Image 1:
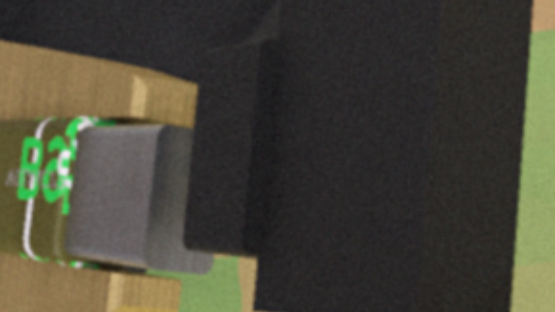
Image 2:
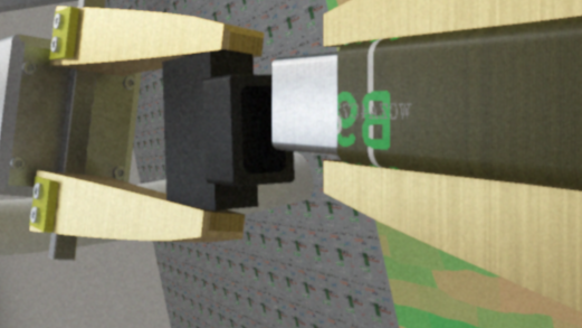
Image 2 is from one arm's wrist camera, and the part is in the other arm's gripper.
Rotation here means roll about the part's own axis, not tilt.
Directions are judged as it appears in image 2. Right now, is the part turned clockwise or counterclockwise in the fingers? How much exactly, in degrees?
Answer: Counterclockwise, 8°

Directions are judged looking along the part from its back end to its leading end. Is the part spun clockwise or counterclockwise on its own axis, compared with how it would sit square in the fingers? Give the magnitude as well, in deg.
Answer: Clockwise, 8°
